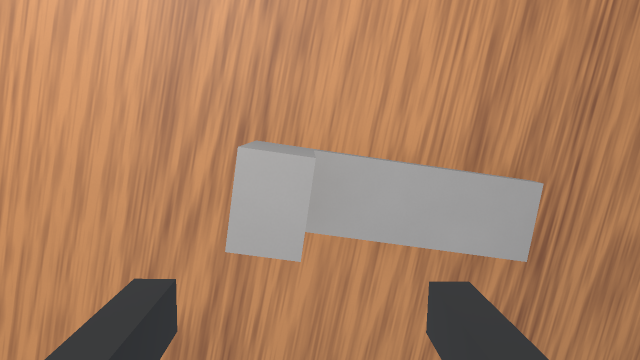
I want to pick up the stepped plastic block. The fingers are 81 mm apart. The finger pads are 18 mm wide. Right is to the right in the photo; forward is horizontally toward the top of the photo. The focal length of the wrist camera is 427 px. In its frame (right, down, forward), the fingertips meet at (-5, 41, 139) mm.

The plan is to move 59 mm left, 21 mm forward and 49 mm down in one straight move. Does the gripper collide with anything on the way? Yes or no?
Yes
